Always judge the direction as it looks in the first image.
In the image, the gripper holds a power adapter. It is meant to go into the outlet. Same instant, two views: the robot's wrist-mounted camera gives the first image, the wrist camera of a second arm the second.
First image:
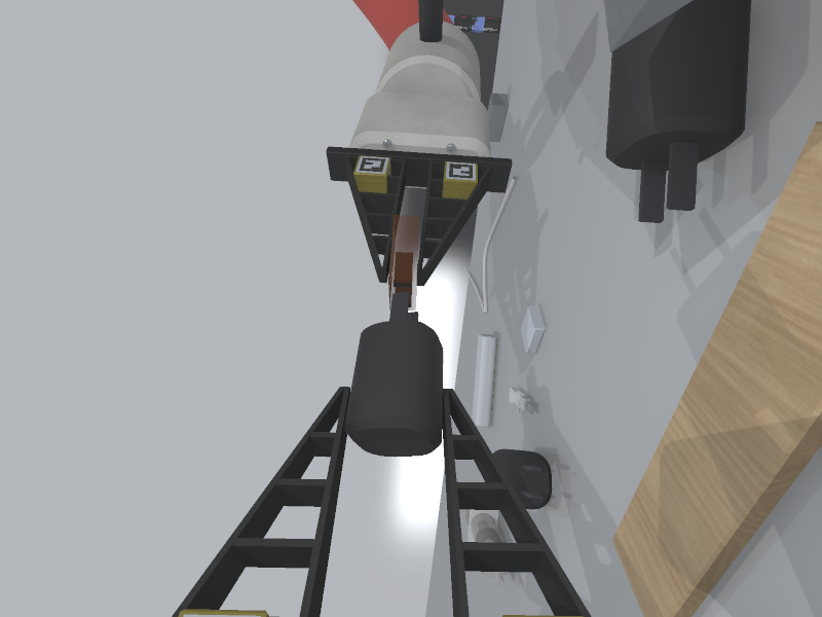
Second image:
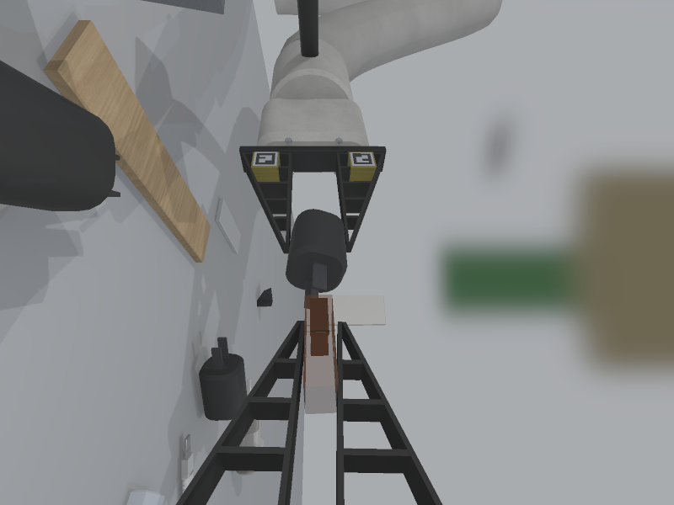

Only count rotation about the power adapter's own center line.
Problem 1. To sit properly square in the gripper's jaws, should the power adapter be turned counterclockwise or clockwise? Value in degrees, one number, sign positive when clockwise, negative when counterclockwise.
17.8

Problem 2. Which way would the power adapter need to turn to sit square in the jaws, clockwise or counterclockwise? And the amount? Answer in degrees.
17.8° clockwise
